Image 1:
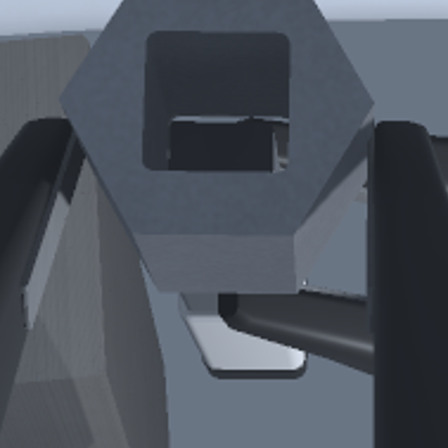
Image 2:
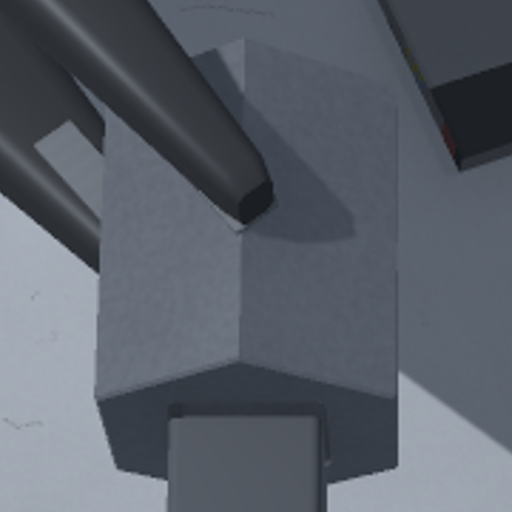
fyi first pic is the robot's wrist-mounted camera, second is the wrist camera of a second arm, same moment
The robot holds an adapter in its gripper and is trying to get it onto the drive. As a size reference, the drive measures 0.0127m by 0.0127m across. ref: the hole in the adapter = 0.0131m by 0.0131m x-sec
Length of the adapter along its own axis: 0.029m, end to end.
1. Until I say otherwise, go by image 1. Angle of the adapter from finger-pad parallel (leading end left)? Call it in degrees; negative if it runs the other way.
1

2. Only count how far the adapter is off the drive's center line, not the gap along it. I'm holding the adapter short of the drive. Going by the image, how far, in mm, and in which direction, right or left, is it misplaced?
2.0 mm, right

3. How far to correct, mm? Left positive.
2.0 mm

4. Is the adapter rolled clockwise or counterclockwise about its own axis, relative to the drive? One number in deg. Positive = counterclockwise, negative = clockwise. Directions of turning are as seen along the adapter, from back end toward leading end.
0

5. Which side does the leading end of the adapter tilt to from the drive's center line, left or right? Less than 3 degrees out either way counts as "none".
none

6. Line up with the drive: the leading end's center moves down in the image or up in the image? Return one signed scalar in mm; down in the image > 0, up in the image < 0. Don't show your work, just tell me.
0.2
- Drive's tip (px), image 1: (212, 180)
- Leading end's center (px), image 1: (230, 177)
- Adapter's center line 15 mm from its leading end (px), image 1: (224, 141)
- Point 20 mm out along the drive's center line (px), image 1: (197, 130)
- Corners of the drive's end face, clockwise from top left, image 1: (153, 121), (274, 122), (271, 240), (149, 238)
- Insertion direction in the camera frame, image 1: [0.00, 0.23, 0.97]
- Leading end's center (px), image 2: (251, 435)
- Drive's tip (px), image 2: (250, 450)
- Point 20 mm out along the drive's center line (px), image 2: (254, 243)
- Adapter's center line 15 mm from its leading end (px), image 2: (254, 276)
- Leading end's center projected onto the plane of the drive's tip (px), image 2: (251, 440)
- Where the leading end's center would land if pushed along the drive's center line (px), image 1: (231, 178)
